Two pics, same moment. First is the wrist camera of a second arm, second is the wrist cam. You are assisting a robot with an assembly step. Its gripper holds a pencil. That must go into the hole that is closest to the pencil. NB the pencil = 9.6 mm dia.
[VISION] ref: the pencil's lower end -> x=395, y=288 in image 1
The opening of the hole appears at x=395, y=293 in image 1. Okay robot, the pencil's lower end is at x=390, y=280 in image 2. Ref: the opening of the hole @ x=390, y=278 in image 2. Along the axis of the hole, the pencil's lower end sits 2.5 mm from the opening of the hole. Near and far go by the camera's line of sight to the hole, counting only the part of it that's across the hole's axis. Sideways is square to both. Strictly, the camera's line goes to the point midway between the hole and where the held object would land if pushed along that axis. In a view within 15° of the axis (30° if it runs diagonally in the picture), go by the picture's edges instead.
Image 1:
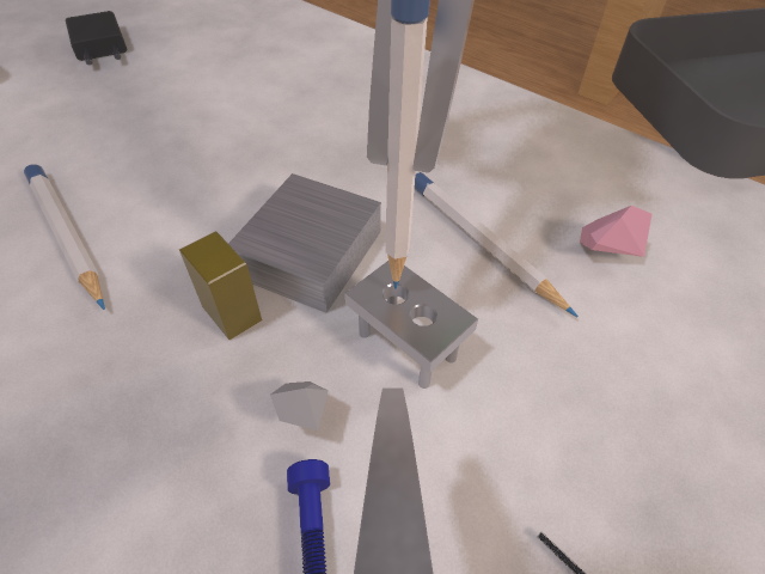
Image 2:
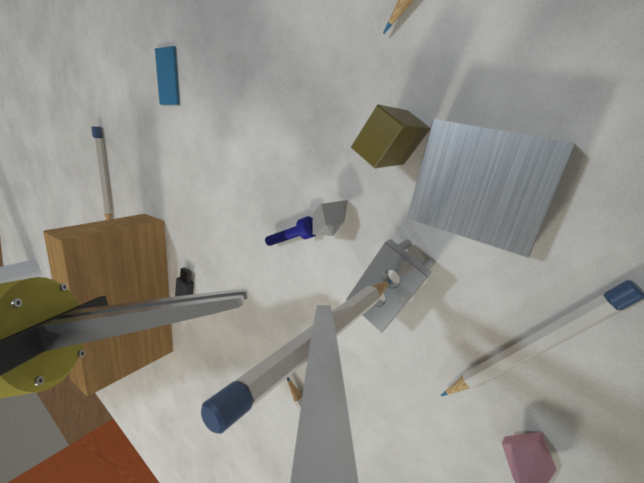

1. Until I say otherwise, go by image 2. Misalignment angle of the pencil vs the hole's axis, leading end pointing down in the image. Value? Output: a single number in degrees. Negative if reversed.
0
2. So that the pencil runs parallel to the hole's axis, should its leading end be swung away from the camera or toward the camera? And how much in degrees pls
0°
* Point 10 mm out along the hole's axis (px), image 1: x=396, y=277
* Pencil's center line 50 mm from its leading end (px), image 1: x=400, y=194
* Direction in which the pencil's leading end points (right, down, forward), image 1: [-0.03, 0.63, 0.77]
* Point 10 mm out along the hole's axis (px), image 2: x=383, y=284
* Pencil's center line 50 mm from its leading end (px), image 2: x=343, y=316
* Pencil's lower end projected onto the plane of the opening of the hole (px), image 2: x=392, y=278
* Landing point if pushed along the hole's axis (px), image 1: x=395, y=291
